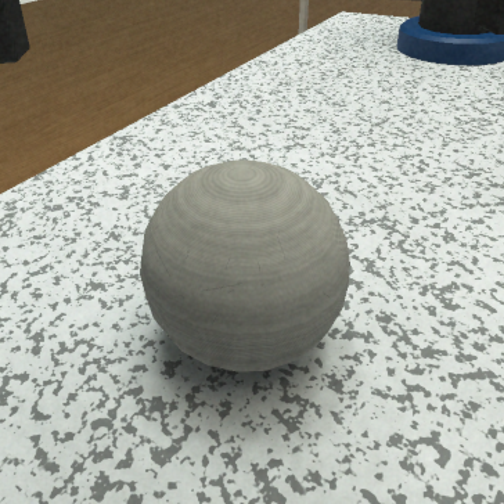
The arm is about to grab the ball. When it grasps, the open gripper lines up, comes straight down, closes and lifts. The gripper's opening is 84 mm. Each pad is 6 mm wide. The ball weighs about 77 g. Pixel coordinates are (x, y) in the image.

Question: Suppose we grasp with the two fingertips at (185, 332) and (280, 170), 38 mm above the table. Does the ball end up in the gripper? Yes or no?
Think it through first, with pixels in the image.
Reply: Way in: clear.
The fingers overlap it by 25 mm from their tips.
Width at the pads: 60 mm
Once gripped, the pads press on it about 10° from head-on.
Weight: about 77 g
Center of mass: (243, 262), 2 mm horizontally from the middle of where it's gripped
The pads can hold that.
Answer: Yes
